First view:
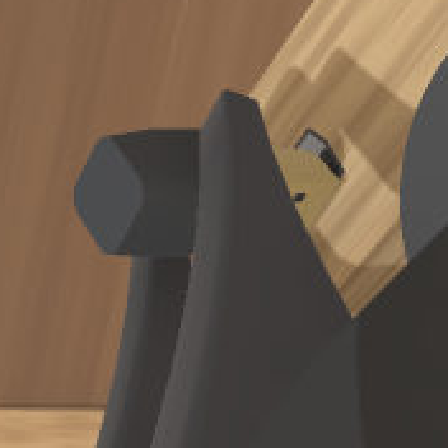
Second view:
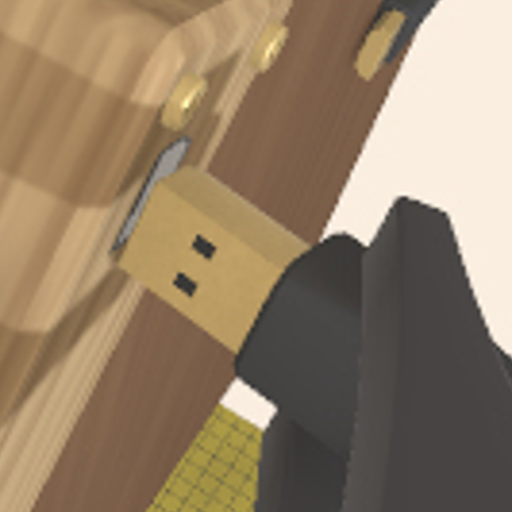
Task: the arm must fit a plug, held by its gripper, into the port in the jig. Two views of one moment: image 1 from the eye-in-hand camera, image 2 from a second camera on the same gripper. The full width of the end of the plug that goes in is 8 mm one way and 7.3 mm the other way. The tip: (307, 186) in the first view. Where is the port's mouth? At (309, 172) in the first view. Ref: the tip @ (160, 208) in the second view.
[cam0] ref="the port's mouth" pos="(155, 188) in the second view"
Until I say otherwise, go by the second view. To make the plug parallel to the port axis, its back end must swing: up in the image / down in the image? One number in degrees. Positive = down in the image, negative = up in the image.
-4

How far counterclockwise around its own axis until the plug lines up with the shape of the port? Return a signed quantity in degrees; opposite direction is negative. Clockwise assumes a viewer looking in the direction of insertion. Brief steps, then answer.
Across its tip, its midline runs from (141, 249) to (180, 166)
Matched to the port, that would run from (138, 250) to (183, 165)
So it's rolled about 5° counterclockwise
So: -5

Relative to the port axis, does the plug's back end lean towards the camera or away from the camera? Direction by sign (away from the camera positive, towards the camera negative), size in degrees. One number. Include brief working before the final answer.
If it were straight, the plug would be seen about 80° from end-on
It's seen about 72° from end-on
Its back end leans 80 - 72 = 8° towards the camera, so its tip points away from the camera
So: -8
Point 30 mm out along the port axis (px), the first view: (94, 147)
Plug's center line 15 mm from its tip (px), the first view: (214, 190)
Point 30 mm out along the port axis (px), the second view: (491, 391)
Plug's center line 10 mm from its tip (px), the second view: (264, 284)
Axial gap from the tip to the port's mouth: 1.6 mm
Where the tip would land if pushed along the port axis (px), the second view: (143, 197)
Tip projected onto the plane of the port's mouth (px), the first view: (317, 187)

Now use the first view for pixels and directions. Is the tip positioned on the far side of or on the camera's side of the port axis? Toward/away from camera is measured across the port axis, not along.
Camera's side

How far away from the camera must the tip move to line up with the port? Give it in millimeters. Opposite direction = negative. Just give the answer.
1.9

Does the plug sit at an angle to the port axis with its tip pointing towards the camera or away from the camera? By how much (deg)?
7 deg away
